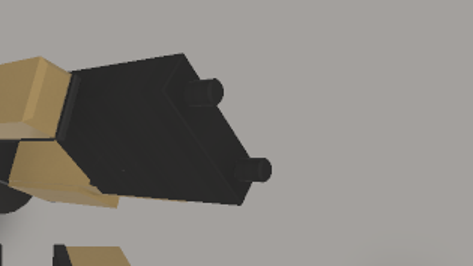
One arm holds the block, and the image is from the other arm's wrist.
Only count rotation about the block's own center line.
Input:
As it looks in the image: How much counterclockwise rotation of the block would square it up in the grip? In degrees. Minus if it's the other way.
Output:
21
